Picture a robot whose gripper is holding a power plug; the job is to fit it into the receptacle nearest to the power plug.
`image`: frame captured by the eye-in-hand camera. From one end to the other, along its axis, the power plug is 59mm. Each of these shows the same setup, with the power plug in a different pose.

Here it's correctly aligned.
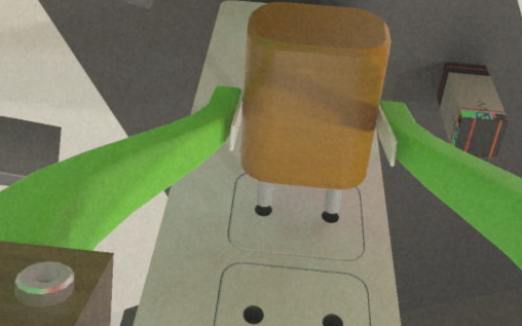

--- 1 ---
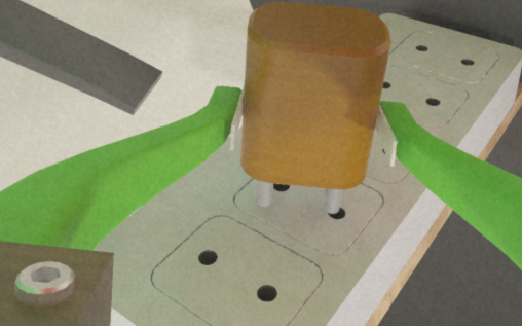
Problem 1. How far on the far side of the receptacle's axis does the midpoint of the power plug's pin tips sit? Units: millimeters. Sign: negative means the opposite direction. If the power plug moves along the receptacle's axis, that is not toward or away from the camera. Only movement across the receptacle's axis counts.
-5
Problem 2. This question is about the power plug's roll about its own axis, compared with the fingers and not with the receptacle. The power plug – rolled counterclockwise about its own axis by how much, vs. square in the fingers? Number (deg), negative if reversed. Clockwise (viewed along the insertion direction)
0
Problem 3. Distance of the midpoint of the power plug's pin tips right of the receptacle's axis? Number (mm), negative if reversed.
-3
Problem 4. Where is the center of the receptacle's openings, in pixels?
(308, 198)
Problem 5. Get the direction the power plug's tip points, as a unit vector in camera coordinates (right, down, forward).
[-0.05, 0.86, 0.51]

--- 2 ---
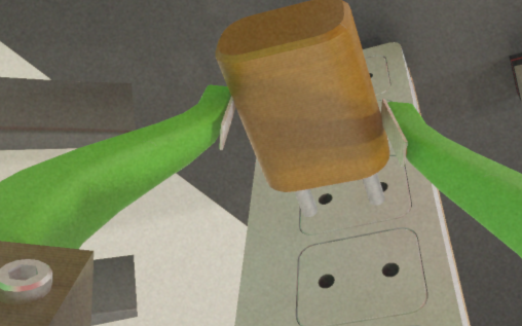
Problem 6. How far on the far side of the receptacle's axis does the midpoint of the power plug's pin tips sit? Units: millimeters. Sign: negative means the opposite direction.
+3
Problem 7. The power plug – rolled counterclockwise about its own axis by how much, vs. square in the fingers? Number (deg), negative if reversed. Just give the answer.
0
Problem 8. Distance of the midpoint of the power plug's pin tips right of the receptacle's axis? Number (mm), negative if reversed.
+4
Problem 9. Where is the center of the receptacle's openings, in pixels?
(358, 275)
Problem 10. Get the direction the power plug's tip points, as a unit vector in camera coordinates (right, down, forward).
[0.31, 0.85, 0.43]

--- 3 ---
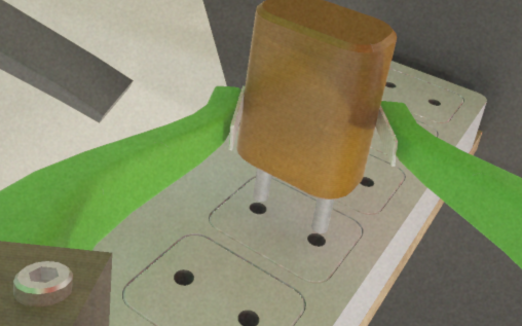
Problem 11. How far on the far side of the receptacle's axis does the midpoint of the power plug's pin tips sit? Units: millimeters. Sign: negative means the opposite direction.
0
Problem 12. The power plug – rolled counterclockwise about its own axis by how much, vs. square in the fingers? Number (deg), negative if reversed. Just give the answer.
-29
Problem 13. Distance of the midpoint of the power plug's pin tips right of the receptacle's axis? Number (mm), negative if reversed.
0
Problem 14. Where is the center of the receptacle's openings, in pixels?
(286, 223)
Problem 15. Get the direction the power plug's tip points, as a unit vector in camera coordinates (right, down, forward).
[-0.13, 0.91, 0.40]

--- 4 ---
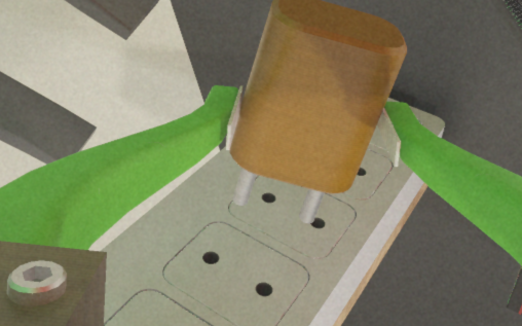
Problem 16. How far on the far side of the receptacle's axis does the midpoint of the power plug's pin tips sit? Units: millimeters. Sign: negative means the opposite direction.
-1
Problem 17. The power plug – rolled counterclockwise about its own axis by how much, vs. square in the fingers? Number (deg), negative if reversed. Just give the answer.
0
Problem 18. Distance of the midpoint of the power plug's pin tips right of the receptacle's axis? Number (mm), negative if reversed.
+8
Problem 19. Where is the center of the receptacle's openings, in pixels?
(236, 273)
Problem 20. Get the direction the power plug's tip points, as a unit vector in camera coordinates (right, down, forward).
[-0.26, 0.88, 0.39]

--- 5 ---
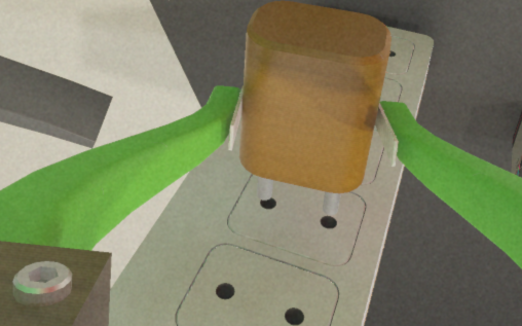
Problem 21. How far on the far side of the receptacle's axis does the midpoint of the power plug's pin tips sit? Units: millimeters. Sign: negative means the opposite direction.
-6
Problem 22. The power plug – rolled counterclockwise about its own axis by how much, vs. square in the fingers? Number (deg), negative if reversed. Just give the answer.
-9
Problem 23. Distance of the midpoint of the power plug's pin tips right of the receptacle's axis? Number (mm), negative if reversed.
-1
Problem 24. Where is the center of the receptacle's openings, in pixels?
(298, 212)
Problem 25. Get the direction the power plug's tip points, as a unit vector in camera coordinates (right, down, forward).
[-0.06, 0.84, 0.54]

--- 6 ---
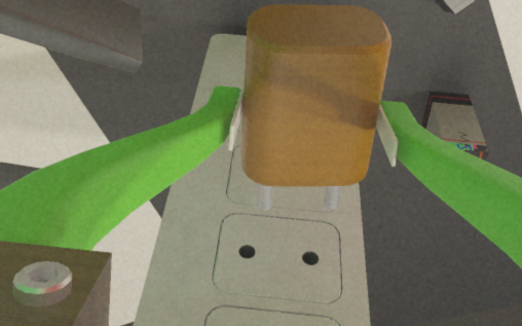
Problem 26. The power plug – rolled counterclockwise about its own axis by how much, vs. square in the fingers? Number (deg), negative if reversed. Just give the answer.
+8
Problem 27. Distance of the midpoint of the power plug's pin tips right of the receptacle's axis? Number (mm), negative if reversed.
+4
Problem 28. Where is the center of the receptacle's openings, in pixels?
(278, 254)
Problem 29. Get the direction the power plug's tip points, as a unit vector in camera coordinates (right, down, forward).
[-0.05, 0.86, 0.51]

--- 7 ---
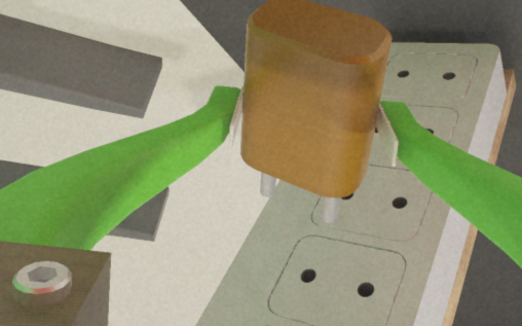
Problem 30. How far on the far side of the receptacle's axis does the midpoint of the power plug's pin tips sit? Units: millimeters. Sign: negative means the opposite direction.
+3
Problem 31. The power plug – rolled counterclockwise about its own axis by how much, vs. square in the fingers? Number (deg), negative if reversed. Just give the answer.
-22
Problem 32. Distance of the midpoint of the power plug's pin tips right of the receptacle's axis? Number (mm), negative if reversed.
-2
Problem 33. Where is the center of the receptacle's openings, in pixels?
(336, 282)
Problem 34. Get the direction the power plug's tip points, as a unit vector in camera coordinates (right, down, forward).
[-0.05, 0.86, 0.51]
